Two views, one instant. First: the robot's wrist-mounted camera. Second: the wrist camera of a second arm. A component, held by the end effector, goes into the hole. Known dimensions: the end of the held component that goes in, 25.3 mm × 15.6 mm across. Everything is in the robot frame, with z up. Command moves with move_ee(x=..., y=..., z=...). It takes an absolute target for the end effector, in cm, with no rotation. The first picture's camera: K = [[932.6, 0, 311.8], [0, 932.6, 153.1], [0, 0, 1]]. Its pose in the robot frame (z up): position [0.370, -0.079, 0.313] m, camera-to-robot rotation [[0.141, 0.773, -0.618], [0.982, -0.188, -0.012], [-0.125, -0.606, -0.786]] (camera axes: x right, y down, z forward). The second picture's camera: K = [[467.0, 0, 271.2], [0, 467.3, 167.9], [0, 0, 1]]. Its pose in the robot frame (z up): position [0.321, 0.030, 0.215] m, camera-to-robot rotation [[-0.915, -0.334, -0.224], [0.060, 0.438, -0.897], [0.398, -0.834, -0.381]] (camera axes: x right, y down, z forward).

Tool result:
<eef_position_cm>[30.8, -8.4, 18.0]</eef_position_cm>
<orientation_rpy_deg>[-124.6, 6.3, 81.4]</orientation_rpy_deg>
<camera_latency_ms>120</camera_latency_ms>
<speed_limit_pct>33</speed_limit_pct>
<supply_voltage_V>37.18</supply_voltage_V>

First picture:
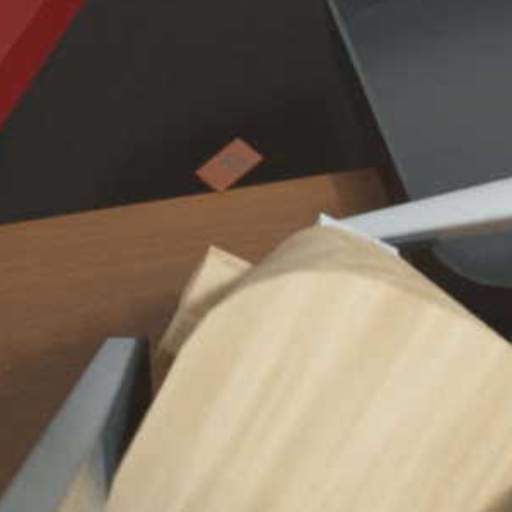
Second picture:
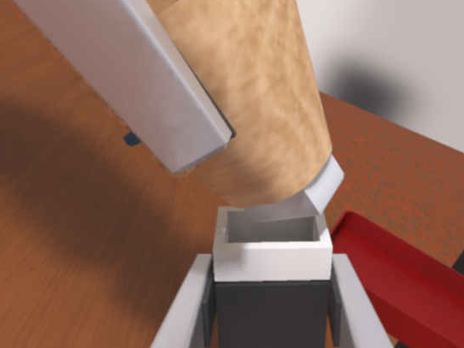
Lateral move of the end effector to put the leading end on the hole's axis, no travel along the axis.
move_ee(x=31.5, y=-8.4, z=17.7)
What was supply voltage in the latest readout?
37.18 V
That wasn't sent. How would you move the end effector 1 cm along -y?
move_ee(x=30.8, y=-9.4, z=18.0)
